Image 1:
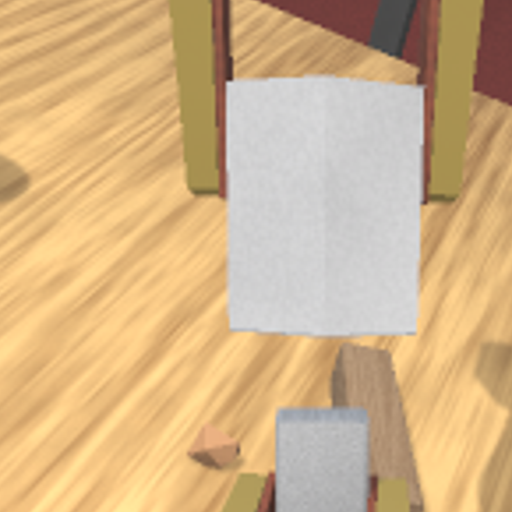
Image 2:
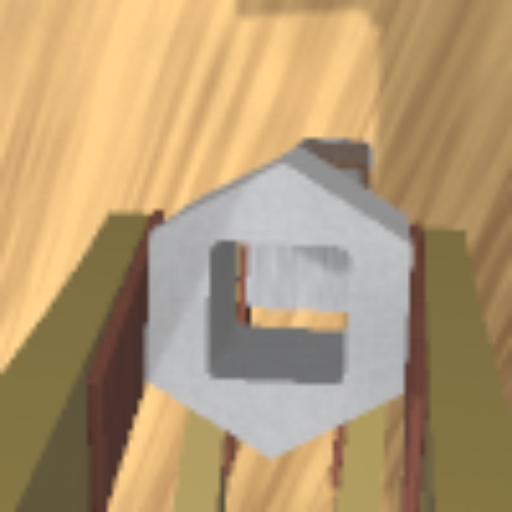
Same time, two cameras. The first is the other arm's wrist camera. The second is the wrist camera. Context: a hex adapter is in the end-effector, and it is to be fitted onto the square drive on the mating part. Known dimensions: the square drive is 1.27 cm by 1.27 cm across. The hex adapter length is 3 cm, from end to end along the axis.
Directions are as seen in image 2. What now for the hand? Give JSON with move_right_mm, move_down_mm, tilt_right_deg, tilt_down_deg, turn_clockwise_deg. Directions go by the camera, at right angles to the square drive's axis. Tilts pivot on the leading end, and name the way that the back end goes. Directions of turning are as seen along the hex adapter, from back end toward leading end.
{"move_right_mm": 0.0, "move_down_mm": 0.0, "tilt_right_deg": 0, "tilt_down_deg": 0, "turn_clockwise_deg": 0}
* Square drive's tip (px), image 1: (322, 414)
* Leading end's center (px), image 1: (323, 328)
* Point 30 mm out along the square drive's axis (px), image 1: (324, 190)
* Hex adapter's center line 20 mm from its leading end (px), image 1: (324, 175)
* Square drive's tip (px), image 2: (300, 258)
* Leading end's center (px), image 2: (295, 270)
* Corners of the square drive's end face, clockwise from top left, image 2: (249, 202), (355, 208), (350, 312), (245, 307)
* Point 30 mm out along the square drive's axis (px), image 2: (285, 294)
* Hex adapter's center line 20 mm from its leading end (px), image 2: (284, 297)
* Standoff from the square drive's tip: 11.9 mm
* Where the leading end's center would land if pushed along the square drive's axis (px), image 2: (300, 258)
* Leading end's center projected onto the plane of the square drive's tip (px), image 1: (322, 414)
